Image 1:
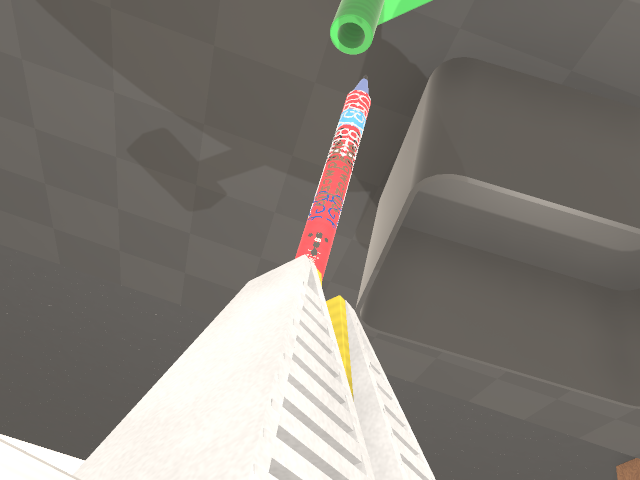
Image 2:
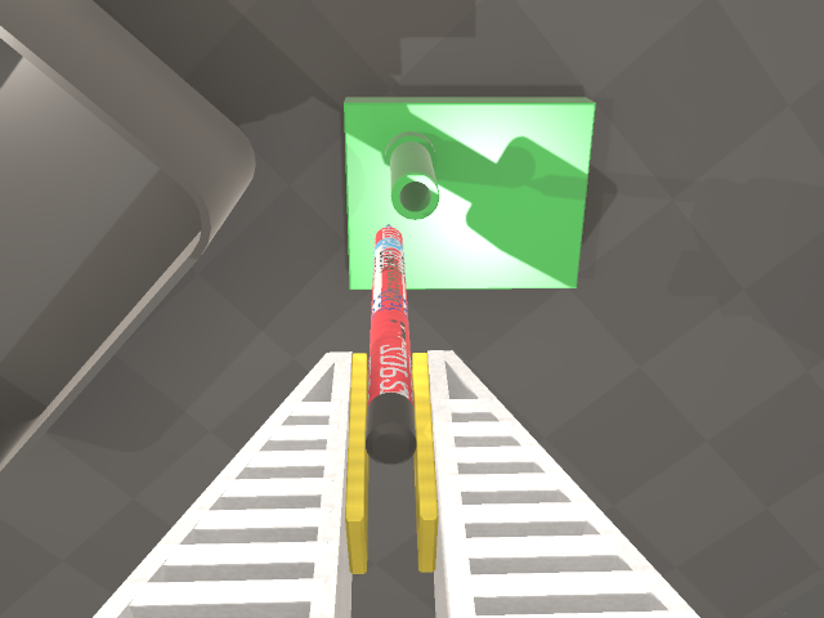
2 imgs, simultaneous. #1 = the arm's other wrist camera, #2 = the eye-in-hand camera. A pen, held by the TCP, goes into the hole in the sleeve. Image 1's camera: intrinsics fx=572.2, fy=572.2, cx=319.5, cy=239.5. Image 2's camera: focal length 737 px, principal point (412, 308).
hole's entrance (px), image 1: (351, 35)
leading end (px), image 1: (366, 75)
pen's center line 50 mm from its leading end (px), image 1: (332, 187)
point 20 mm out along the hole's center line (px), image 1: (338, 70)
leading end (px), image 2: (388, 225)
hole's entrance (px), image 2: (415, 196)
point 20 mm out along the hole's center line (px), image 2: (418, 217)
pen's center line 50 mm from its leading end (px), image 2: (389, 297)
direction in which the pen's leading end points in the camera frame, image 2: [-0.03, -0.41, 0.91]
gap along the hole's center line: 14.2 mm
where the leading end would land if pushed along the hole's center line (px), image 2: (388, 210)
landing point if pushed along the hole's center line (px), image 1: (373, 50)
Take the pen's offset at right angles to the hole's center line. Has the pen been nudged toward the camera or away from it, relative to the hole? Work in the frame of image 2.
Away from it
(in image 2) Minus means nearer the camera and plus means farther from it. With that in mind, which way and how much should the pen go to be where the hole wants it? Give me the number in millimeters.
-3.5 mm
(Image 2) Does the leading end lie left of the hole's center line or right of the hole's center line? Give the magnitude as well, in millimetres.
left, 8.1 mm
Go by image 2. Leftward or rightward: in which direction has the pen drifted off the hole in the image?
Leftward
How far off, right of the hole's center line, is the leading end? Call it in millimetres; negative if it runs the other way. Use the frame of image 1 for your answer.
+8.4
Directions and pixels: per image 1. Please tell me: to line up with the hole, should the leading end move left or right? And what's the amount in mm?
left, 8.4 mm
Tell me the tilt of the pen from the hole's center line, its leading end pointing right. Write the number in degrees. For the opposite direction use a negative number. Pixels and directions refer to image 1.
0
